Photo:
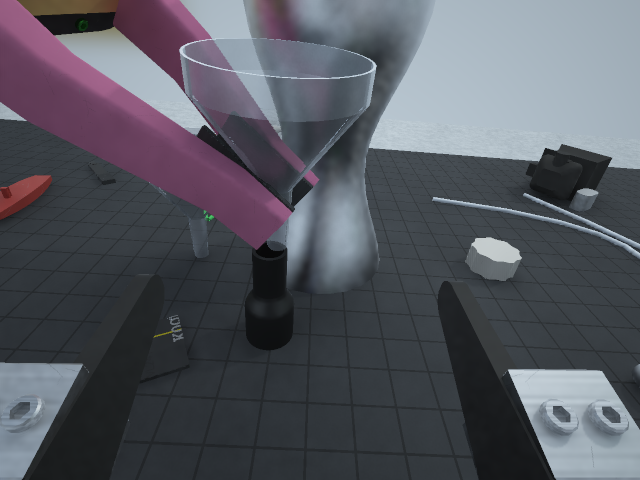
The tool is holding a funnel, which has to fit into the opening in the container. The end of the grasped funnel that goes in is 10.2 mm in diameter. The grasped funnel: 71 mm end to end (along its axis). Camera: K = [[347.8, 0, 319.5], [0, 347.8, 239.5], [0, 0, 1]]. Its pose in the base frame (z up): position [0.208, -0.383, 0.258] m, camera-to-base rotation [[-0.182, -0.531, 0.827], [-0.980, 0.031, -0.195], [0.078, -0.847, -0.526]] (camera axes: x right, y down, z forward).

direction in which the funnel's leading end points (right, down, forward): [-0.09, 0.79, 0.60]
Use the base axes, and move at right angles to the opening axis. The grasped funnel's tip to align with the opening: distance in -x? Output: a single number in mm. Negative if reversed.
1.7
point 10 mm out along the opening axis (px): (269, 229)
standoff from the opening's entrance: 1.4 mm
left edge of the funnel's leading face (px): (267, 244)
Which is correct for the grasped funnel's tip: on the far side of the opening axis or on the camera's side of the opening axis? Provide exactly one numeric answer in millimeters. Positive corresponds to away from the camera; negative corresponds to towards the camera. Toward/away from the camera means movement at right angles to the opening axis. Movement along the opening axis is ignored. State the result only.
2.0
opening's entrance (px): (269, 250)
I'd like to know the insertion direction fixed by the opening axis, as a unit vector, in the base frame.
[0.00, 0.00, -1.00]
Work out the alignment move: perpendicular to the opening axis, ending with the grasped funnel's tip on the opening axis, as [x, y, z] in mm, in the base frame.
[-1.7, 3.3, 0.0]
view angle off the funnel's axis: 52°
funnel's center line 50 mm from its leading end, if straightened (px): (279, 121)
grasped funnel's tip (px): (277, 244)
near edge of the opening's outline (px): (269, 258)
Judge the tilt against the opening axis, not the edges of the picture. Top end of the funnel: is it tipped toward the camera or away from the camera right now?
toward
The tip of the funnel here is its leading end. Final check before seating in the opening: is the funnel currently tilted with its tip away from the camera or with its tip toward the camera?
It is tilted with its tip 5° away from the camera.
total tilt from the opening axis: 5°
